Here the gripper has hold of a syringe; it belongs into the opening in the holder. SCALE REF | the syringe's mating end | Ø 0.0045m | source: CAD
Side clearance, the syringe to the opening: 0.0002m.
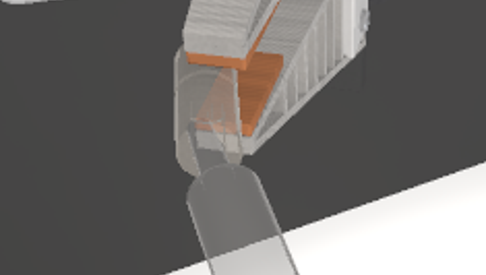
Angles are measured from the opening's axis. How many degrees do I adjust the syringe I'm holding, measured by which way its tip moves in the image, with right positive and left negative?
11°

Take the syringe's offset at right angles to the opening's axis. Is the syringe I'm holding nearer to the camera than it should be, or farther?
It's nearer than it should be.

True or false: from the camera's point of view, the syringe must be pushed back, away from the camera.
True

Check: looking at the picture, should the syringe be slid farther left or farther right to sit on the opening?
Farther right

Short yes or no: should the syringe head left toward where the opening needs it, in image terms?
No

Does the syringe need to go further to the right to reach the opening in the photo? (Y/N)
Y
